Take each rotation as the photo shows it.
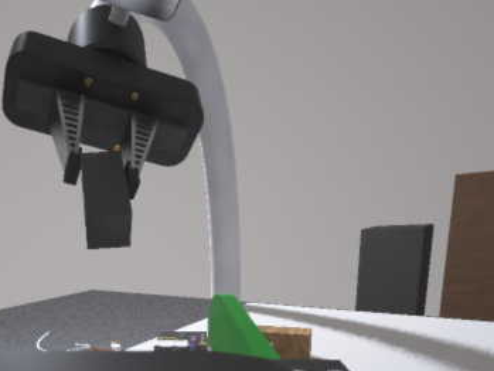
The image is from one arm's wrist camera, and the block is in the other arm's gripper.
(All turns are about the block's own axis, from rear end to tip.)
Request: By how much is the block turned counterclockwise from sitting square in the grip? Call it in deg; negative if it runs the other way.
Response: 17
